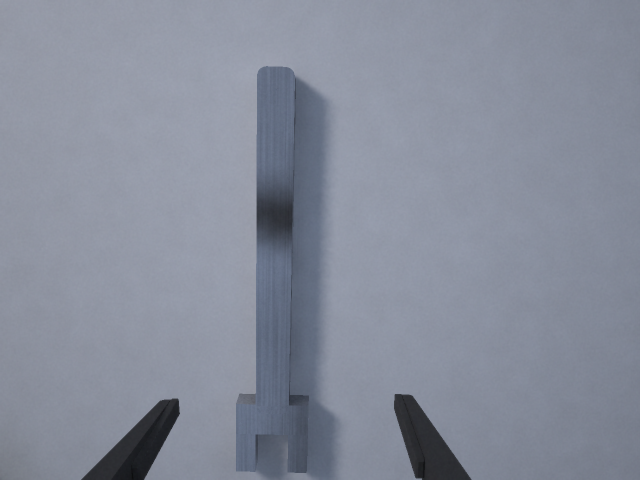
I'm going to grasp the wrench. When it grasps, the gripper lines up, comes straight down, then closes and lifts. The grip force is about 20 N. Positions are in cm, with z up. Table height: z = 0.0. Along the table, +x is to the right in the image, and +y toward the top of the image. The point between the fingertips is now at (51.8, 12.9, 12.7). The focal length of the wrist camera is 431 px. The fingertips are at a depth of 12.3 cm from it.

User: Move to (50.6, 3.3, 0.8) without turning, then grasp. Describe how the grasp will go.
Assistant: It swings in the fingers, since they grip too far from its center of mass.

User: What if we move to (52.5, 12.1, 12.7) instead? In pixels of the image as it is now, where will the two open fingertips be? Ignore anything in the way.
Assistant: (205, 432) and (417, 427)

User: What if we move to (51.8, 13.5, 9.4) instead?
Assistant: (207, 338) and (378, 335)
